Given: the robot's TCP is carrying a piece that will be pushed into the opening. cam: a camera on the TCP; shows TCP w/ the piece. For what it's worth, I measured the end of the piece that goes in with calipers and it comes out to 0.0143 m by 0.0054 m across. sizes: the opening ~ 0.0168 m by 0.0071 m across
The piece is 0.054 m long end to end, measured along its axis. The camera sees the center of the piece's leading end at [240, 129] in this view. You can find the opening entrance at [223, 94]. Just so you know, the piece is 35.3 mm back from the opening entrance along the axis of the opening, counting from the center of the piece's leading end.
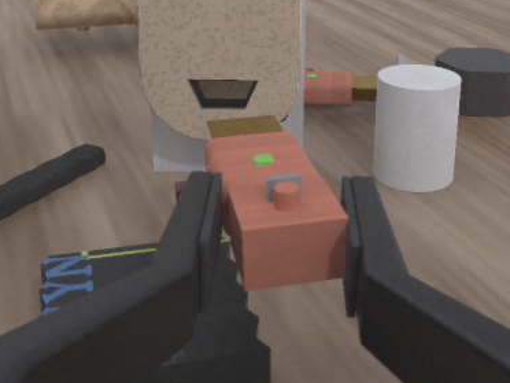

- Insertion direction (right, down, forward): [-0.01, -0.31, 0.95]
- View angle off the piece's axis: 21°
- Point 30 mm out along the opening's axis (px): [211, 141]
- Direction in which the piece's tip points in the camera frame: [-0.22, -0.26, 0.94]
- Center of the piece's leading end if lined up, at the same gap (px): [208, 150]
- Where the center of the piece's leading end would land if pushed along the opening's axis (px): [249, 76]
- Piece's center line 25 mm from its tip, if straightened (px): [231, 182]
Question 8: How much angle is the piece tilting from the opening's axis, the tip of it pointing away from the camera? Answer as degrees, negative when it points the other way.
5
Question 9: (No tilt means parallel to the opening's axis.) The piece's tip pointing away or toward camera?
away
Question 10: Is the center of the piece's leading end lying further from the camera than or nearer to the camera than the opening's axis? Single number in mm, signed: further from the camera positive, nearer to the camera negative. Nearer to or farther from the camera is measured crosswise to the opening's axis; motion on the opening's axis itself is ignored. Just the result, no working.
-6.1
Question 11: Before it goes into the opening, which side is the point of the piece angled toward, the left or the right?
It's angled toward the left.
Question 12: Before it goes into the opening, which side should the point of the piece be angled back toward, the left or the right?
It should be angled back toward the right.
